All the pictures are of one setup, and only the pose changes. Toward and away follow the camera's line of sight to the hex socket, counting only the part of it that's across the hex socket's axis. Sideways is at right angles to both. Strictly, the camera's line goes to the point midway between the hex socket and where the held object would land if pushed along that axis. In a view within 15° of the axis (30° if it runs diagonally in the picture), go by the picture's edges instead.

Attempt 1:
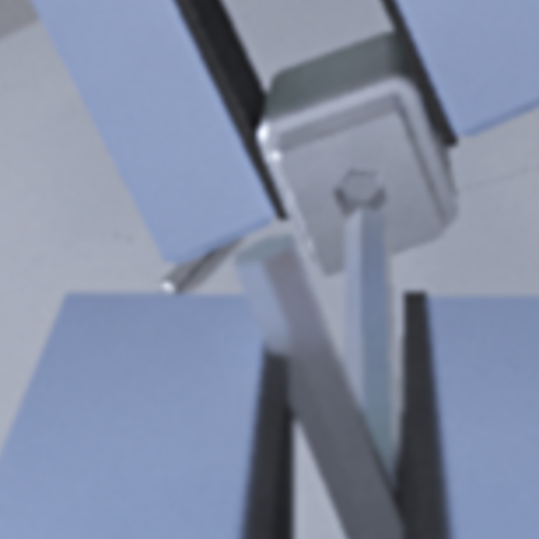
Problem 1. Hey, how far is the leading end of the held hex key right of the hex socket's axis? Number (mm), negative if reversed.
0.6
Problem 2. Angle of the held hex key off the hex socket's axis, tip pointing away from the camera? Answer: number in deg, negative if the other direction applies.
0
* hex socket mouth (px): (360, 195)
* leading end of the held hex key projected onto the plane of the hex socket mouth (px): (366, 183)
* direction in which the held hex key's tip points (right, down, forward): [0.01, -0.42, 0.91]

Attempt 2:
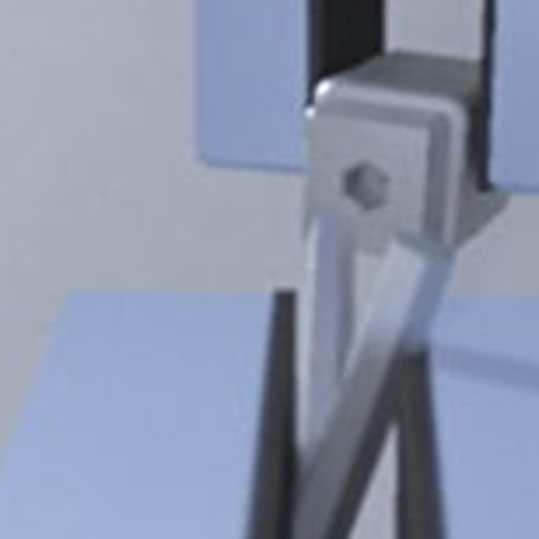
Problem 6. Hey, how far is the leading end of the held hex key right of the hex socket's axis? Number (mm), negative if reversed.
2.6
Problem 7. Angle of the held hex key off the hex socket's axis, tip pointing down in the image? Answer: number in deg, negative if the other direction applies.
-3
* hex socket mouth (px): (364, 186)
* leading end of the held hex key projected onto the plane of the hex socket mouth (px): (390, 186)
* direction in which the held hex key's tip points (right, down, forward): [0.01, -0.42, 0.91]

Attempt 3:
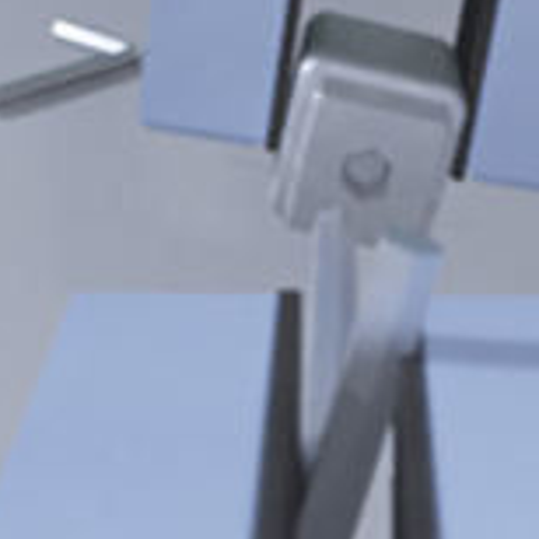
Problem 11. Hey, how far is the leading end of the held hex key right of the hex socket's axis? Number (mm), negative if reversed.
-2.7
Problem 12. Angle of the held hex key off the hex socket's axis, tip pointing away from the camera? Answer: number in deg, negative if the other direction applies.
1
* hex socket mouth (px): (366, 176)
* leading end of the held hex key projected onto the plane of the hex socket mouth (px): (336, 195)
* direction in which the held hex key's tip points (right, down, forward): [0.01, -0.42, 0.91]

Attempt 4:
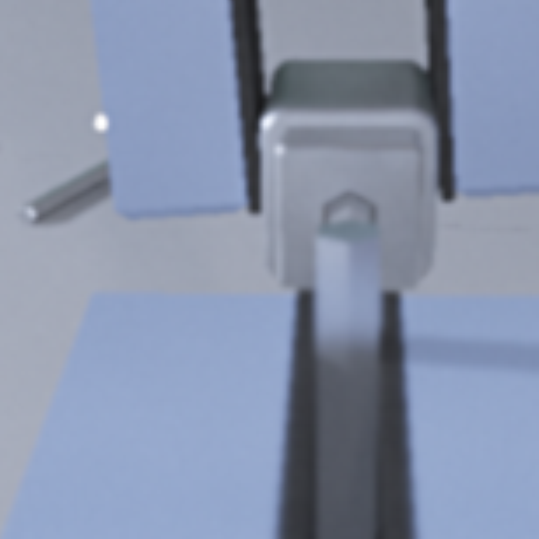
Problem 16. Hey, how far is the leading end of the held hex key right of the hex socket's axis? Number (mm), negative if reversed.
0.0
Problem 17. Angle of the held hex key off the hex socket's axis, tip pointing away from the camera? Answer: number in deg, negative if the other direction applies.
0
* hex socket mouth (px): (349, 219)
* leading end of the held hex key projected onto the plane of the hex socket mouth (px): (349, 219)
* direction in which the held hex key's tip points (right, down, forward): [0.01, -0.42, 0.91]

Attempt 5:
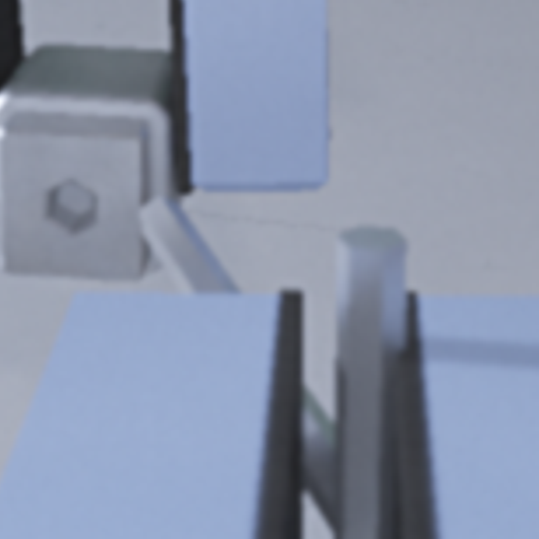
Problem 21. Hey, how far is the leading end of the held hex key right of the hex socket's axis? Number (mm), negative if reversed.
7.2
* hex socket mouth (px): (70, 207)
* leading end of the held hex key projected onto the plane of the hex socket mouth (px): (162, 208)
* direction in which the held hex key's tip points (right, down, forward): [-0.32, -0.43, 0.84]

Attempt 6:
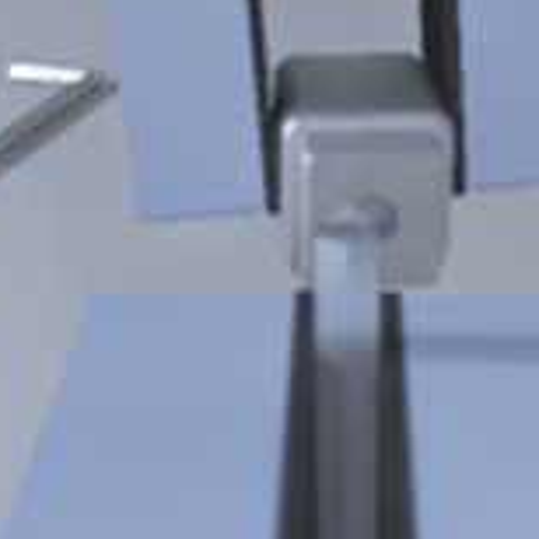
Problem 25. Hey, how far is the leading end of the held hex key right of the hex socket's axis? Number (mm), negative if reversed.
-2.2
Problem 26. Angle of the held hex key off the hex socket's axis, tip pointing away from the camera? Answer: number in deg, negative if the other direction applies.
5
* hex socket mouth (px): (374, 222)
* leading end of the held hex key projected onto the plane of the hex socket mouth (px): (343, 199)
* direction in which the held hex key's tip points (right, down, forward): [0.01, -0.42, 0.91]

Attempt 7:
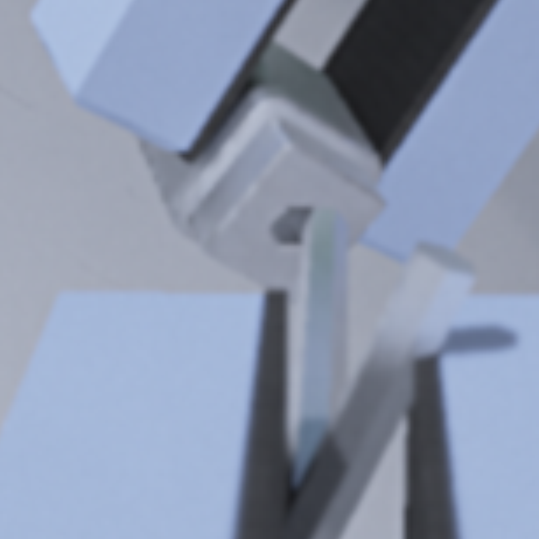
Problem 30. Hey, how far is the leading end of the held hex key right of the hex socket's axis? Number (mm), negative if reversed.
2.4
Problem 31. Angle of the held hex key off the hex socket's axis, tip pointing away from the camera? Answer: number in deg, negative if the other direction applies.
19
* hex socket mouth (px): (296, 228)
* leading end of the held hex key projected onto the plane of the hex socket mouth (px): (299, 178)
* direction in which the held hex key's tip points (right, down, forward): [0.01, -0.42, 0.91]
